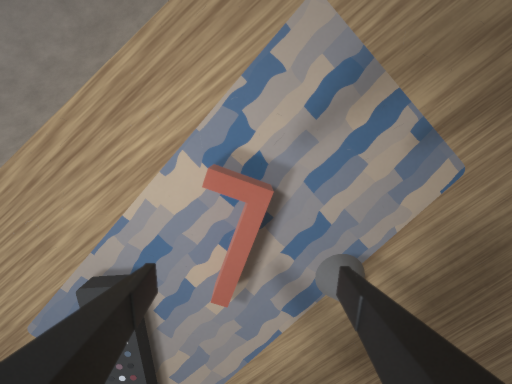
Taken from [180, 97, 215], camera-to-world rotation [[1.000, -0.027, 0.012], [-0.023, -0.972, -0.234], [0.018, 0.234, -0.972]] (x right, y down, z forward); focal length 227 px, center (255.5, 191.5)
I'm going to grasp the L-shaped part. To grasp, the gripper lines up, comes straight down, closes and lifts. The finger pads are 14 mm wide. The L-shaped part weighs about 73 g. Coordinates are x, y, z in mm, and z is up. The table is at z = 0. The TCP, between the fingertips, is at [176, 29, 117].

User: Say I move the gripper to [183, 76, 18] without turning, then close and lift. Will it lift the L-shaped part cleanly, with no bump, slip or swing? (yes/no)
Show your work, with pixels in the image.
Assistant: Open fingertips: [204, 160] and [306, 163]
Their height above the table: 18 mm
Way in: clear.
The fingers overlap it by 12 mm from their tips.
They meet a corner or a slope.
That's too steep for friction to hold.
Answer: no

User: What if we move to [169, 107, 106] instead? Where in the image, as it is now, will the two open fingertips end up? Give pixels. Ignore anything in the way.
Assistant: [129, 111] and [324, 117]

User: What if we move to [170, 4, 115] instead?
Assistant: [152, 320] and [321, 321]

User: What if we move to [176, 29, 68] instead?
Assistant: [185, 235] and [312, 238]

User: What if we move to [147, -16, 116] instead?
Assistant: [113, 353] and [278, 354]

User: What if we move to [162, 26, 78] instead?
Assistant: [160, 246] and [294, 249]

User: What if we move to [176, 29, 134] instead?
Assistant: [139, 304] and [353, 306]

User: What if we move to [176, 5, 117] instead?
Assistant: [163, 320] and [334, 322]
